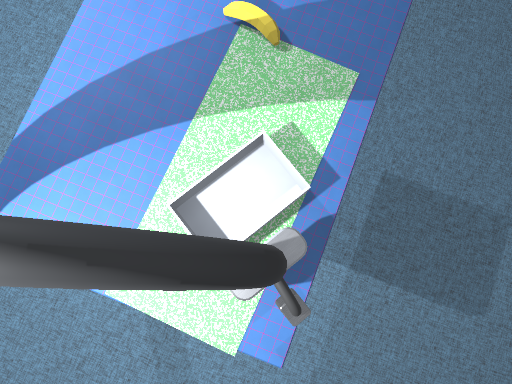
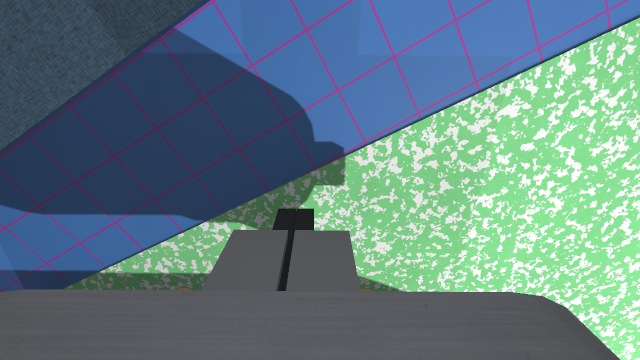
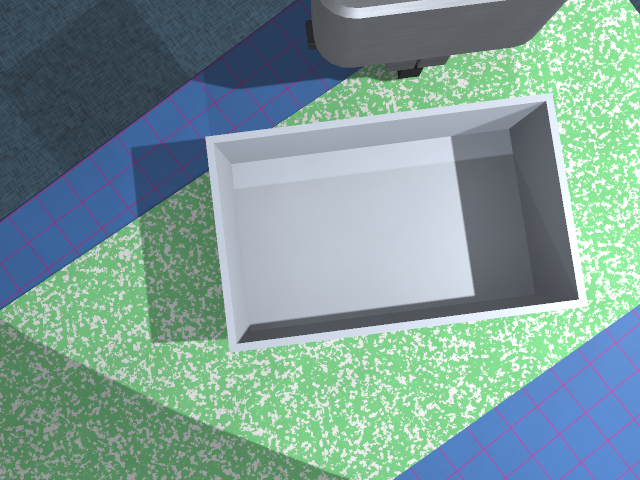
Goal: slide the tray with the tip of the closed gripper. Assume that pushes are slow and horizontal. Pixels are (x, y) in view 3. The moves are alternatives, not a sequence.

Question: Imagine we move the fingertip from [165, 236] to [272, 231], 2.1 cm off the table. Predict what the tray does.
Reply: It slides along with almost no turn.

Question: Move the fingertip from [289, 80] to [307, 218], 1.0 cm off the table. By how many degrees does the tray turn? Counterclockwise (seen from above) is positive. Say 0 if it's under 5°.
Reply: 20

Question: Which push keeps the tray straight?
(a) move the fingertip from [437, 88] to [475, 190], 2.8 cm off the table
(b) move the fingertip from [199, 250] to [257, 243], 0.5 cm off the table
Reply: (b)
